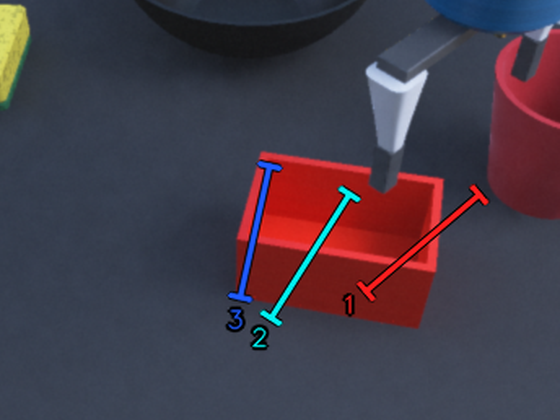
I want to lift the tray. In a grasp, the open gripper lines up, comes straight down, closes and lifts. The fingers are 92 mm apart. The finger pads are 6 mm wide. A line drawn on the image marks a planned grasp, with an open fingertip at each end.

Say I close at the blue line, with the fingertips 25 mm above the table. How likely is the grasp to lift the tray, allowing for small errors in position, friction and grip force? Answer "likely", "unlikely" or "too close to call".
likely
